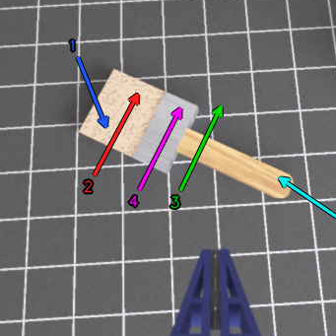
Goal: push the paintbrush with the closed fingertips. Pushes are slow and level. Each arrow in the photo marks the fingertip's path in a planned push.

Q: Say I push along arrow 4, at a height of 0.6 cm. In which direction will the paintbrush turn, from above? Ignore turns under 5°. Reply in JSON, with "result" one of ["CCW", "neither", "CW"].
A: {"result": "CW"}
